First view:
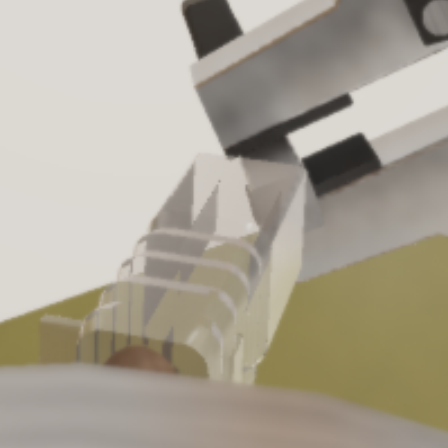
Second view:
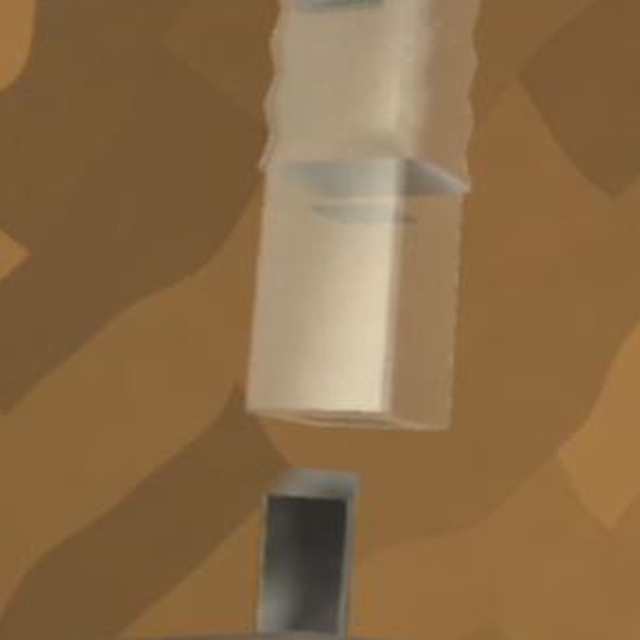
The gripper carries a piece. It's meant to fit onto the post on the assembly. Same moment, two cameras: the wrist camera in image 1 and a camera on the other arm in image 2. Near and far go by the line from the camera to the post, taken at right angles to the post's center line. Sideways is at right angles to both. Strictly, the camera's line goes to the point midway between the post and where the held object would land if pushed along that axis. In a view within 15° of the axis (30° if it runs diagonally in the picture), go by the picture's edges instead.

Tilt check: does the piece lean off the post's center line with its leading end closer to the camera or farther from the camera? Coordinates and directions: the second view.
Closer

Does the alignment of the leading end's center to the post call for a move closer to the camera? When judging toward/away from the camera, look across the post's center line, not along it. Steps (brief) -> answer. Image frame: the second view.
The second view: leading end at (348, 421), post at (311, 482)
The first view: leading end at (248, 211), post at (288, 207)
Let g be the gap along the axis, d the offset away from the second view's camera, and s the offset to the right in the second view
s ≈ 2.7 mm
In the second view it looks 4.9 mm out along the axis: 0.95 g + 0.3 d = 4.9
In the first view it looks -4.3 mm across the axis (right is positive): -1.0 d - 0.02 s = -4.3
Solving: g = 3.8 mm, d = 4.2 mm
Final answer: Yes

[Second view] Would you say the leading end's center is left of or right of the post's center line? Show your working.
Leading end at (348, 421), post at (311, 482)
Gap along the axis ≈ 3.8 mm
Pushed straight on, it lands at (346, 468)
Its miss has a component of 34.1 px right
Scale that way ≈ 12.78 px/mm
Offset = 34.1 / 12.78 = 2.7 mm
Final answer: Right

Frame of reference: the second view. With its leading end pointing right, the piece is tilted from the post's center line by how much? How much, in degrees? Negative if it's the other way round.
-1

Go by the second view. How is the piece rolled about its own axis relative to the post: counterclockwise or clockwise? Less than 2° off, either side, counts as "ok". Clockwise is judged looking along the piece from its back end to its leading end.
Clockwise
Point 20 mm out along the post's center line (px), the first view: (311, 264)
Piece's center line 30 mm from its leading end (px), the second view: (374, 61)
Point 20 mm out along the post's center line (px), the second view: (325, 223)
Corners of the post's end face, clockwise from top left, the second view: (271, 466), (358, 472), (353, 500), (260, 494)
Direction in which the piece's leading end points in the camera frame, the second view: [-0.06, 0.97, -0.25]
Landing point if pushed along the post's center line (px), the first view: (245, 201)

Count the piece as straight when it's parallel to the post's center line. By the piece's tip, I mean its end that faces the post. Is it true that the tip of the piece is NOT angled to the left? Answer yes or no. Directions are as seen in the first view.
yes
